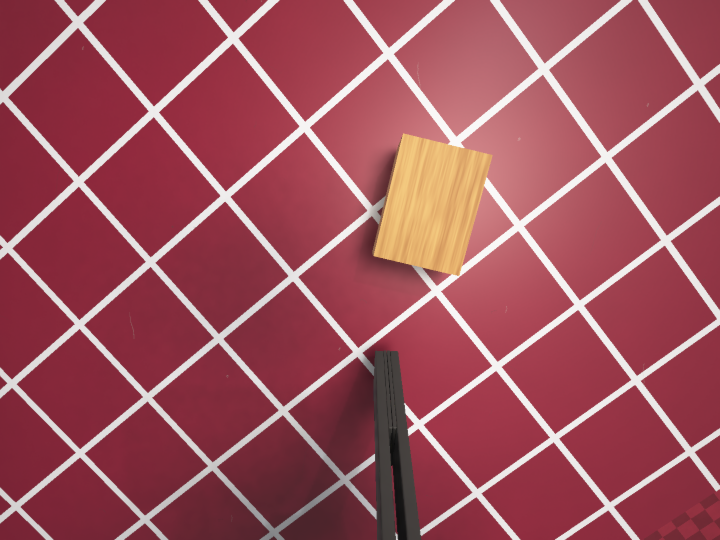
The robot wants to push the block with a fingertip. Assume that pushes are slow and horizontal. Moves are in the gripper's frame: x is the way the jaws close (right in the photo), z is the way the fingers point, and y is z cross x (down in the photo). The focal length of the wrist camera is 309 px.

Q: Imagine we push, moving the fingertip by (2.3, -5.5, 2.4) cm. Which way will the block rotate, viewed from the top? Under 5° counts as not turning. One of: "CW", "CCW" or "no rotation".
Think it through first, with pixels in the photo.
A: The push goes from (385, 369) to (446, 223).
In the photo, it goes mostly up.
The center of mass is at (426, 208).
The push's line passes right of the center of mass.
Pushing up, right of the center of mass, turns it counterclockwise.
Answer: CCW

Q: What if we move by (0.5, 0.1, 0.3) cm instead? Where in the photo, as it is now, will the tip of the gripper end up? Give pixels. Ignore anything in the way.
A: (396, 365)
